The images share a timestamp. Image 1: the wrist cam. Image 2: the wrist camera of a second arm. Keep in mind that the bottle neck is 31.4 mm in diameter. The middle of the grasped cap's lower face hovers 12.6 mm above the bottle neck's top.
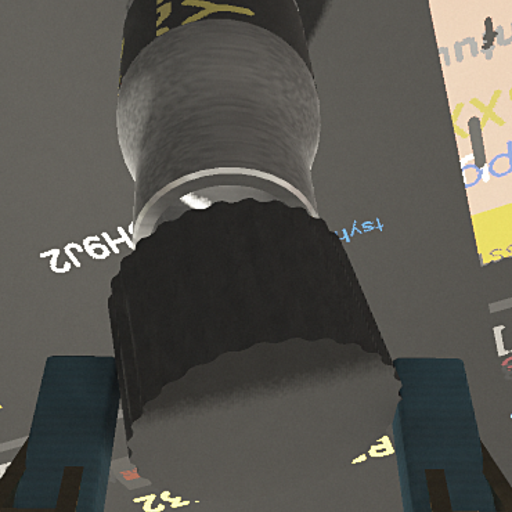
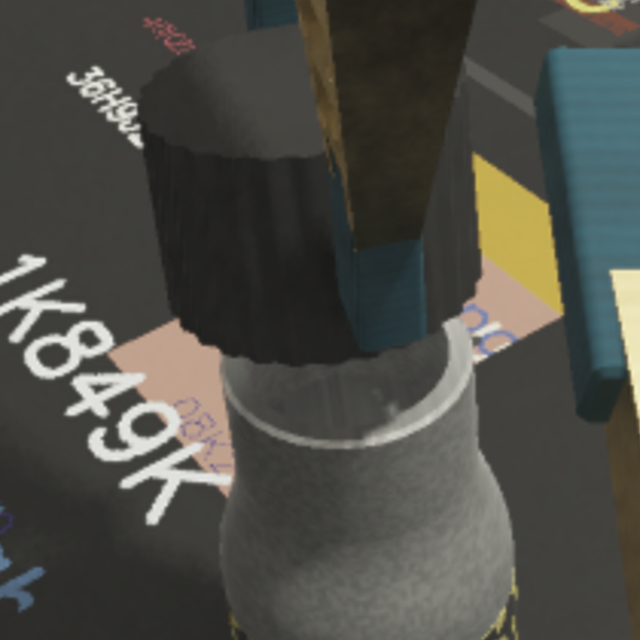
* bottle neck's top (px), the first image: (227,247)
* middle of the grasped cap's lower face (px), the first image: (230,295)
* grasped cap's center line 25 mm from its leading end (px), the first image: (267,427)
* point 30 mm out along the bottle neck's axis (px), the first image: (237,391)
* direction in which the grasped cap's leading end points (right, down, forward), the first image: [-0.21, -0.76, 0.61]
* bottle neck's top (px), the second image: (345,351)
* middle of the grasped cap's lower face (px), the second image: (323,275)
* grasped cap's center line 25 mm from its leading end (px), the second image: (300,86)
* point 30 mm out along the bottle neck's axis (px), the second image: (324,154)
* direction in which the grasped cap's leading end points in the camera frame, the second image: [0.13, 0.92, 0.38]
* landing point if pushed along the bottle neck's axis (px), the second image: (332,354)
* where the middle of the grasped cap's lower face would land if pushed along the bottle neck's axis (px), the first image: (227,240)
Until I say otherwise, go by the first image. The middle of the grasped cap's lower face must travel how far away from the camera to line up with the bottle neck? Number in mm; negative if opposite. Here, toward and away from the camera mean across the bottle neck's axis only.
1.6
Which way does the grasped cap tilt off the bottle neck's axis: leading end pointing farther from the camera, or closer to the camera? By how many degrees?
closer, 1 degree
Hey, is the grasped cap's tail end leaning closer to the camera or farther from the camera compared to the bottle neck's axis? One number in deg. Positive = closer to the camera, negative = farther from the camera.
-1
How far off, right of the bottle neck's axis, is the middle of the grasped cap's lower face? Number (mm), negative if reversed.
0.0
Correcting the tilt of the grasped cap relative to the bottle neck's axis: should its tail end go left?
yes
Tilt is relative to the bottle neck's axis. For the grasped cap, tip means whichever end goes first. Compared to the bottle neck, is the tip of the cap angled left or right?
Left.
